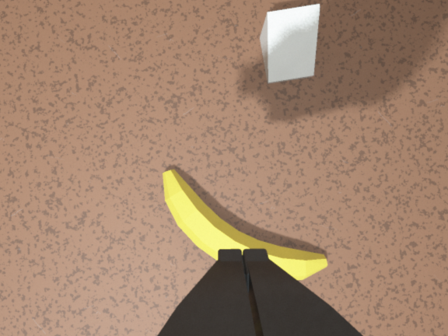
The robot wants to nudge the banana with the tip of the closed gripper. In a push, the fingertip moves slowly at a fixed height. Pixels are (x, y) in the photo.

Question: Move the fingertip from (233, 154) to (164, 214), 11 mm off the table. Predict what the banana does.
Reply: It slides, and turns counterclockwise by about 25° (seen from above).
